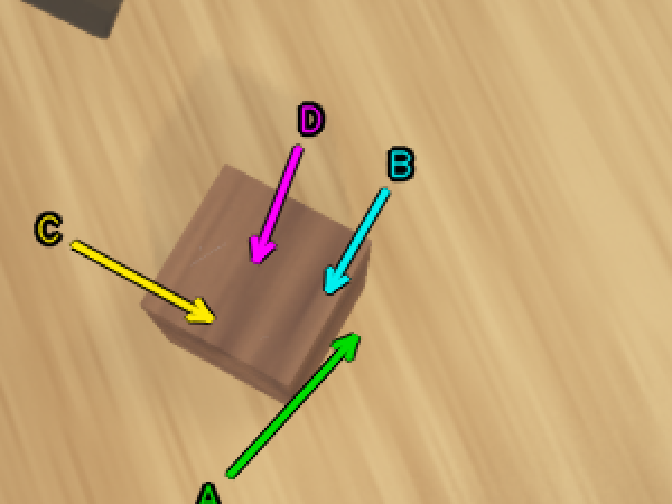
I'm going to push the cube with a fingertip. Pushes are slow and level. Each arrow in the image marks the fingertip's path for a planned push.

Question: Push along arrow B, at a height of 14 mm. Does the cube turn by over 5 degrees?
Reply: Yes
